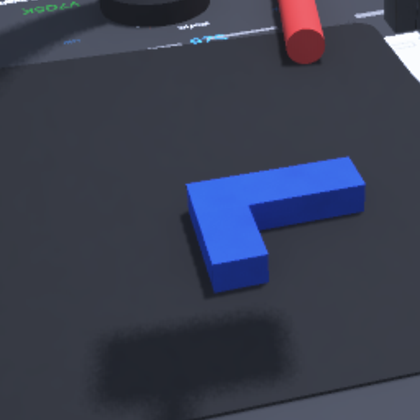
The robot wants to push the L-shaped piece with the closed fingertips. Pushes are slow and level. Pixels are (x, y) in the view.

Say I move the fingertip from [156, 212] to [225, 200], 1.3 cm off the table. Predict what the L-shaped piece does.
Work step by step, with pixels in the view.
In the view, it goes mostly right.
The center of mass is at [262, 212]. Projected to the push's height, it's at [262, 206].
The push's line passes above the center of mass.
Pushing right, above the center of mass, turns it clockwise.
Answer: It slides, and turns clockwise by about 10° (seen from above).
